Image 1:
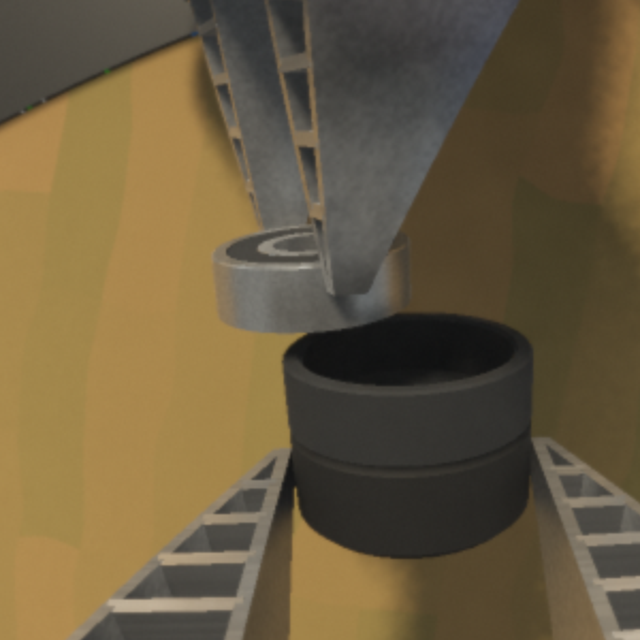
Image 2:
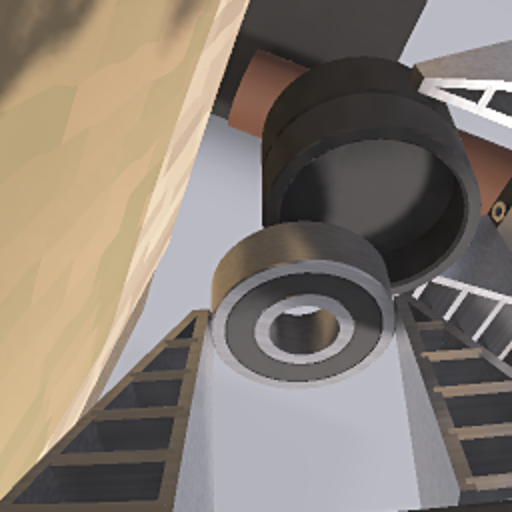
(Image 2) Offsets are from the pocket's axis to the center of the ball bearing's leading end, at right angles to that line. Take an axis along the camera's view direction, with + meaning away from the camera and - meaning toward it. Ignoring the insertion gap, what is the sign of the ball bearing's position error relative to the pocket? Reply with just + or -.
+
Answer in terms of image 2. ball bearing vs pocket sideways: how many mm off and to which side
12.5 mm, left
